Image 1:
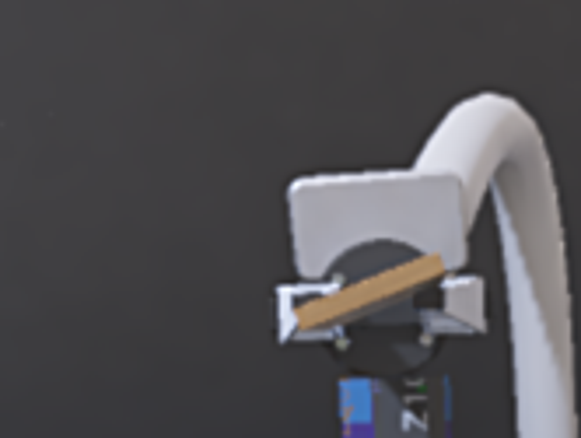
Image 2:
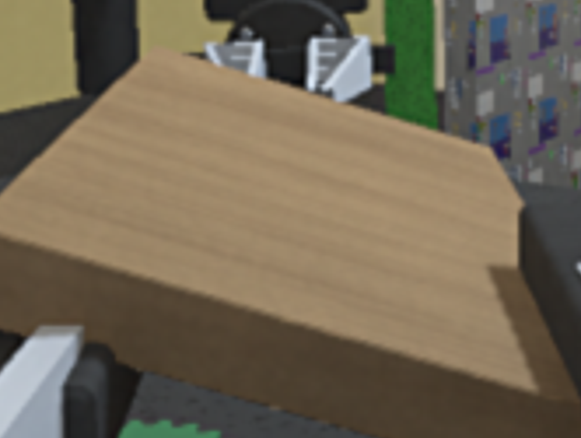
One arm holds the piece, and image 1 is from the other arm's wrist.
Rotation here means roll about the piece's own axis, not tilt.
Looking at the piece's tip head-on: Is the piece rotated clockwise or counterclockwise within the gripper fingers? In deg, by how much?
Counterclockwise, 19°

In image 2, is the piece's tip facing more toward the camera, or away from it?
Away

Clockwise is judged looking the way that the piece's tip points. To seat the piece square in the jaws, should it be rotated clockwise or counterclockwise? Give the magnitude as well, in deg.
Counterclockwise, 19°
